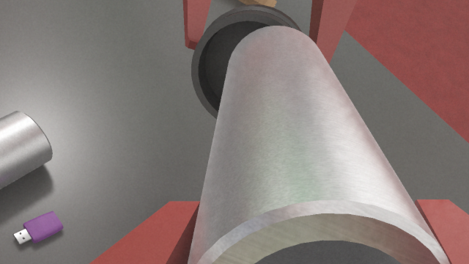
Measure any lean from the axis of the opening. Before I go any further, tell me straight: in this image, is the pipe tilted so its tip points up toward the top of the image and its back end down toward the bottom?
Yes
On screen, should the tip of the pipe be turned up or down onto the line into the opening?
down
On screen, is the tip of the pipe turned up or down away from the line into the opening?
up
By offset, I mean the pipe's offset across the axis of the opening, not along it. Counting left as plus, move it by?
10.3 mm
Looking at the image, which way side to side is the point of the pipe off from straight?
Left
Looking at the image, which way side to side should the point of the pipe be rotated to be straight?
Right
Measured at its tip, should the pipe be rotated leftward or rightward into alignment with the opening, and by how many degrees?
Rightward, 4°
